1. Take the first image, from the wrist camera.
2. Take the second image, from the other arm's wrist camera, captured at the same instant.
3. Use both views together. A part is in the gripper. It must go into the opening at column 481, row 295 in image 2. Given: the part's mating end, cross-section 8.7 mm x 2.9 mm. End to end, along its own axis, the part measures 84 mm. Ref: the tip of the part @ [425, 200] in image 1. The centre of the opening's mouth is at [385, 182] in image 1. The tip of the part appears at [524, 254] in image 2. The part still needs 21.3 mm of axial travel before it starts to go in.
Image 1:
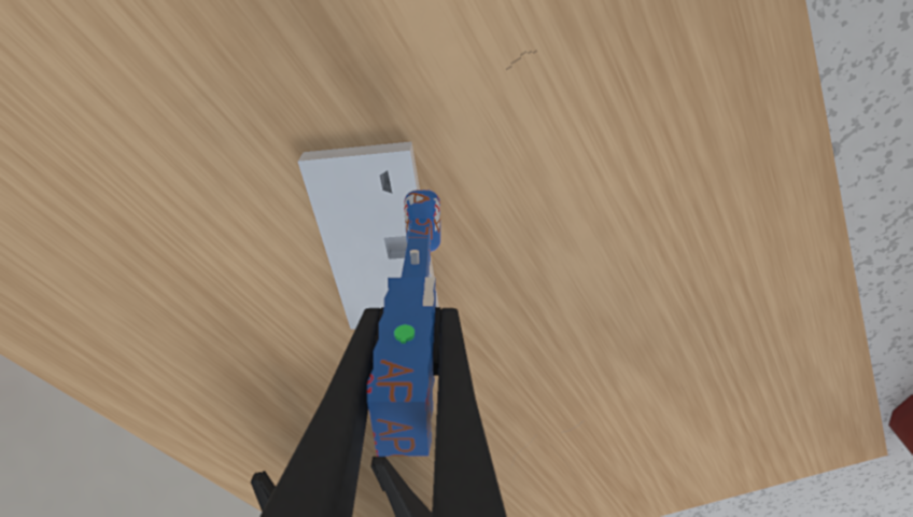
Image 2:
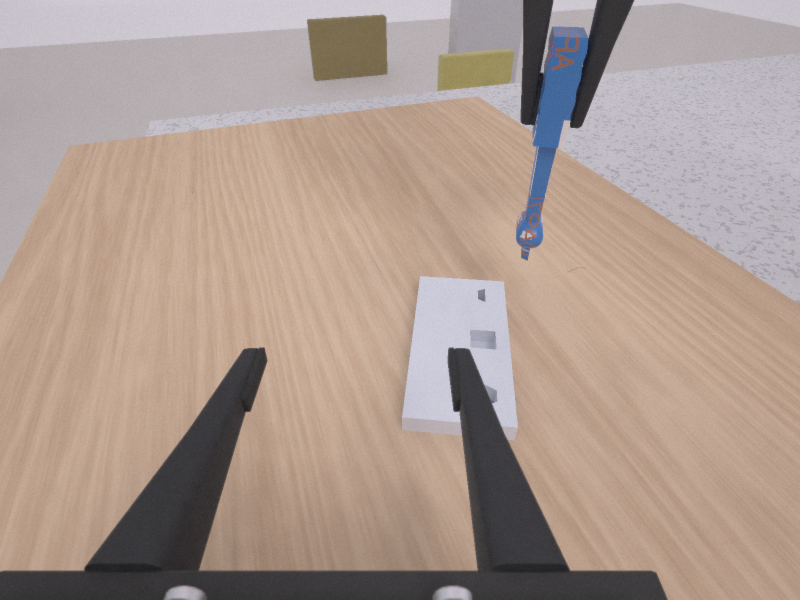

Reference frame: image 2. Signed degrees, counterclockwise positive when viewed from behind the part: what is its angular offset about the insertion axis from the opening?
-5.9

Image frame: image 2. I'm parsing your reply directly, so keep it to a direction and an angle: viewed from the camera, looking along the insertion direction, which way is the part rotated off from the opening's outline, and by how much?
clockwise 5.9°

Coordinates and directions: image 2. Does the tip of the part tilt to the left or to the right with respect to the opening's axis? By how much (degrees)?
0.0°

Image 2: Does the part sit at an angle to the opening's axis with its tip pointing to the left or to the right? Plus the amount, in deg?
0.0°

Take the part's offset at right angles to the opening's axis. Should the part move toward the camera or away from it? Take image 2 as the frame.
toward

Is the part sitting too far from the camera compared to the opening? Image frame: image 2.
Yes

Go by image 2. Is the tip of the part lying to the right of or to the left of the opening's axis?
Right
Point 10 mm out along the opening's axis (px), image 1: [382, 196]
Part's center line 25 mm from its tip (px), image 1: [420, 244]
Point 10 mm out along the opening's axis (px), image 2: [483, 277]
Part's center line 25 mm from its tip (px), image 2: [534, 202]
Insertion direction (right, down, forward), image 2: [0.01, 0.76, 0.65]
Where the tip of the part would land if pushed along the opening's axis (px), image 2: [516, 293]
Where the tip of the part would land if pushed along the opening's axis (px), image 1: [428, 170]

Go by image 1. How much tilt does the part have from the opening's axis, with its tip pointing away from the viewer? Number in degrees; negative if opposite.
0.1
